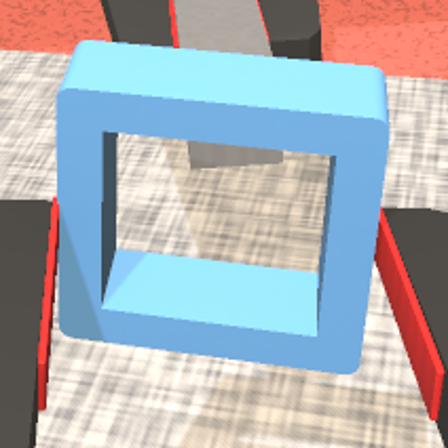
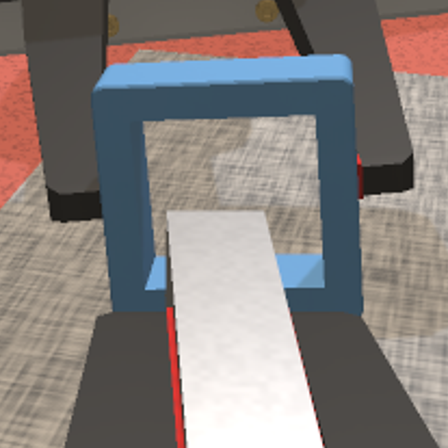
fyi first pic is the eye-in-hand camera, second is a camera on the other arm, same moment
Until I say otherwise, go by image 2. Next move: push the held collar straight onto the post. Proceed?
Not yet. Tilt the held collar's rear end 9 deg left and 6 deg closer to the camera, pivoting on its leading end. Turn it 6 deg counterclockwise, as seen from its rear end. Then slide it straight on.

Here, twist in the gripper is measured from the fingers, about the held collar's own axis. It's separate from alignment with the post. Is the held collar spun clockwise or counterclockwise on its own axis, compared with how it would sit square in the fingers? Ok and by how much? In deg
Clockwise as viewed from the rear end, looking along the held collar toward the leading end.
0 deg
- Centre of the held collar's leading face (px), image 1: (220, 178)
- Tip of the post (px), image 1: (234, 125)
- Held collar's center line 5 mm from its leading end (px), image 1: (216, 209)
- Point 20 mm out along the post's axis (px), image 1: (254, 229)
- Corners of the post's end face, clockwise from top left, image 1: (184, 87), (279, 80), (283, 163), (190, 169)
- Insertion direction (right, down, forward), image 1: [0.02, -0.34, 0.94]
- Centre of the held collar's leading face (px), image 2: (227, 205)
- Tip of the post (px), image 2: (213, 253)
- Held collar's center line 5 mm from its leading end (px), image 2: (230, 188)
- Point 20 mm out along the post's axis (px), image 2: (200, 171)
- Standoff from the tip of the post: 11 mm
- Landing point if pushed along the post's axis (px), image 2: (236, 252)
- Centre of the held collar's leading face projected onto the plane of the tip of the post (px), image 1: (212, 126)

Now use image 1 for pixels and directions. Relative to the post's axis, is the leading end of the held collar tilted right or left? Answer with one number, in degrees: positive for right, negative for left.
+10

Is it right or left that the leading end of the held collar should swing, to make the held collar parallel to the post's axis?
Left
